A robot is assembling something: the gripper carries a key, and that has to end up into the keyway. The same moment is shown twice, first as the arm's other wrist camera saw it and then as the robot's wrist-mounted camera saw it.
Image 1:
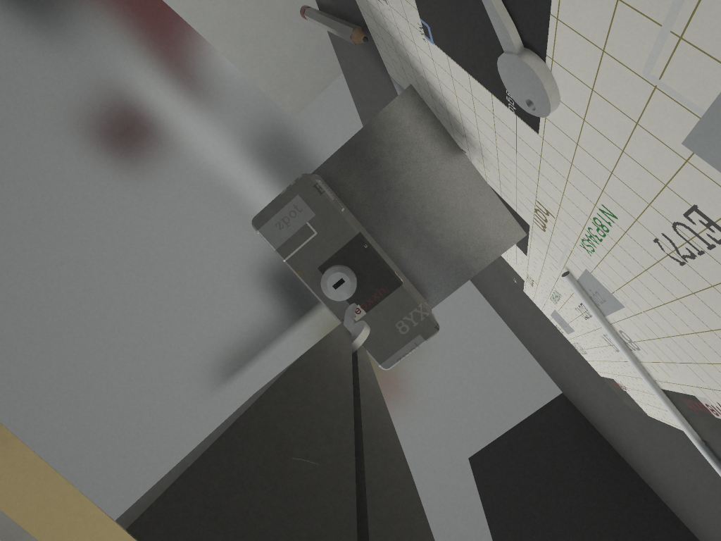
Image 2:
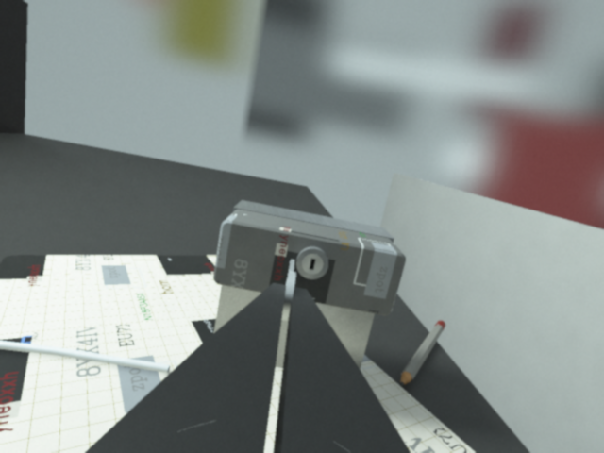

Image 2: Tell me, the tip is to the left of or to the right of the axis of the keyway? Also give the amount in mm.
11.4 mm left

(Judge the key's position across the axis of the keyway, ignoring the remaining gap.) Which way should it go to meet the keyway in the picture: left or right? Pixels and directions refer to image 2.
Right

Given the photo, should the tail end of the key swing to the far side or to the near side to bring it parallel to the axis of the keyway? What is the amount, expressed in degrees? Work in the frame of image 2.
0.0 degrees

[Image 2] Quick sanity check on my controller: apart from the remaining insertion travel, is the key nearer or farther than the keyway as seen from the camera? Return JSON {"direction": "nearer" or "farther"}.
{"direction": "nearer"}

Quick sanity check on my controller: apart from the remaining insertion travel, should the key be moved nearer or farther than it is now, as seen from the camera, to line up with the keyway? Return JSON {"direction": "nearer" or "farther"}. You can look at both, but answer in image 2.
{"direction": "farther"}
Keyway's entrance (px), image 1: [338, 283]
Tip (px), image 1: [351, 306]
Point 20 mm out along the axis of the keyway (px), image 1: [335, 295]
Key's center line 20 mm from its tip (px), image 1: [350, 320]
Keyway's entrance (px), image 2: [312, 264]
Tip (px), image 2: [292, 263]
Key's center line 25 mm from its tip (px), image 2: [289, 279]
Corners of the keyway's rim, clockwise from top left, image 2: [311, 258], [315, 259], [313, 269], [309, 269]
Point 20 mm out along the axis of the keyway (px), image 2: [313, 276]
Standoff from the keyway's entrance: 7.5 mm
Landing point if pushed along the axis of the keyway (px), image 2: [292, 258]
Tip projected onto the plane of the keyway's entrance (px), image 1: [352, 301]

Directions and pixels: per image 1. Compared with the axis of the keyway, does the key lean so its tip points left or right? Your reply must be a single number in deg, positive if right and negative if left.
0.0

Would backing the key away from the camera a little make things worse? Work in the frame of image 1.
Yes
